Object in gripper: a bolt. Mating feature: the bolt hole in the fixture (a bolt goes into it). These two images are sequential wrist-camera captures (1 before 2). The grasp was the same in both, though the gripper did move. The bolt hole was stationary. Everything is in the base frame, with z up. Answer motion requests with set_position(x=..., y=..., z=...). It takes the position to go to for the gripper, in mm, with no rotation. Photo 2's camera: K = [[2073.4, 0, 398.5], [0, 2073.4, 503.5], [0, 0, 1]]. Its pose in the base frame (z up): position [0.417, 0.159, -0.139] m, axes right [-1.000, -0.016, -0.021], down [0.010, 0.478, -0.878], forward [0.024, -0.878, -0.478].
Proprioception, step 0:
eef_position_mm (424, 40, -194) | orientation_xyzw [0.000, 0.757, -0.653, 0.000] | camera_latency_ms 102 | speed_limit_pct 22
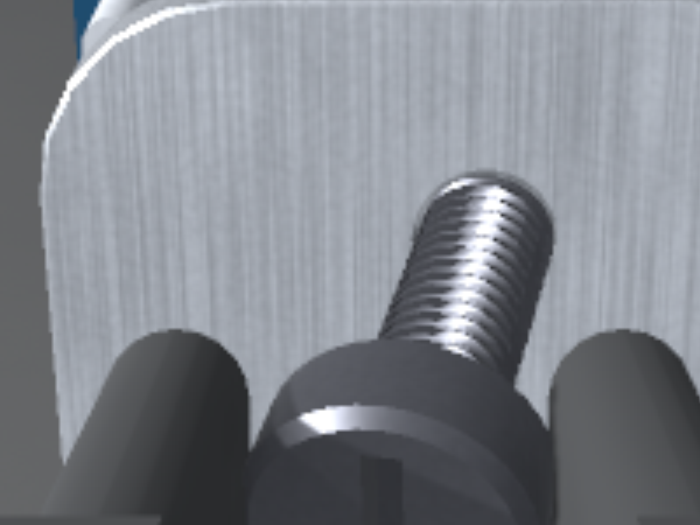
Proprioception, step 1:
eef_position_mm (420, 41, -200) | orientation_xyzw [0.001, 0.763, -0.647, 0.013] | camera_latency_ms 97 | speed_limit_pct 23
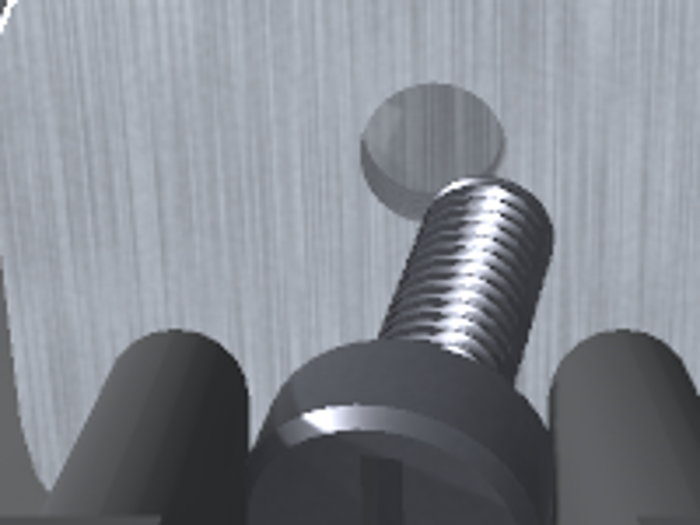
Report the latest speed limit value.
23%
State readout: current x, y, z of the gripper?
(420, 41, -200)
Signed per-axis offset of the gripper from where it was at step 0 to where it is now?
(-4, 1, -6)
